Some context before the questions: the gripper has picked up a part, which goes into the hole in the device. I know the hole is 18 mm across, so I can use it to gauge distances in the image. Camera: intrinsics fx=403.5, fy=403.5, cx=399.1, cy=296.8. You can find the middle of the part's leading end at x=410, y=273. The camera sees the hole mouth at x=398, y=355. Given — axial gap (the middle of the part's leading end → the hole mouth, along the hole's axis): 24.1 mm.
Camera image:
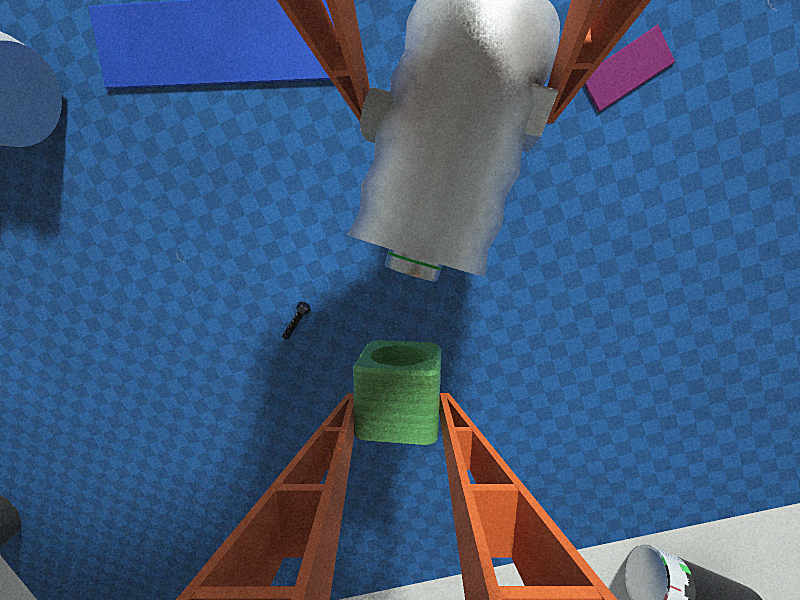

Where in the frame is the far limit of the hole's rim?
x=399, y=345

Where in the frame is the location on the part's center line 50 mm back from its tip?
x=458, y=116

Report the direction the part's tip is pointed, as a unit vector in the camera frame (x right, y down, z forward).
[-0.29, 0.95, 0.12]

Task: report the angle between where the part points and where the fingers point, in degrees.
69°

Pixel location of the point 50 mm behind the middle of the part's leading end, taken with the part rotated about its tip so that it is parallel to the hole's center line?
x=413, y=105

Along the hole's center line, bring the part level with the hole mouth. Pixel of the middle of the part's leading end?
x=409, y=345

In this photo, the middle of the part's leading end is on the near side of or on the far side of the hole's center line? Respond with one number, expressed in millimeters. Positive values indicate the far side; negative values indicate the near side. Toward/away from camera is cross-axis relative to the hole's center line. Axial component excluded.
9.4

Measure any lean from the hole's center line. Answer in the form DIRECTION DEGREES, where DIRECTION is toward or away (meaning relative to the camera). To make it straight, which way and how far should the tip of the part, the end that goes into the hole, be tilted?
away 5

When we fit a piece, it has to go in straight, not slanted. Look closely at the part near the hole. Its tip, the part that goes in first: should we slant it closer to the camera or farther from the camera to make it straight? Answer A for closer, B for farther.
B

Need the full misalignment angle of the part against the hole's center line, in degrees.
17°
